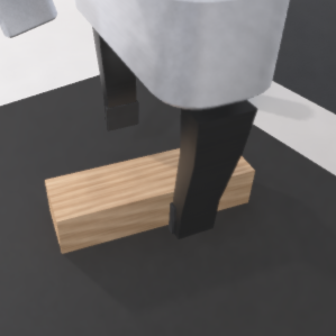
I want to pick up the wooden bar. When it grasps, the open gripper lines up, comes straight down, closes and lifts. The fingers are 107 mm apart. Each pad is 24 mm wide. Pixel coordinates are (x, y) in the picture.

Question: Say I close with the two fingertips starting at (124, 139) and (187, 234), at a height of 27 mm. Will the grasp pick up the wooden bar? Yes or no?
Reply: Yes
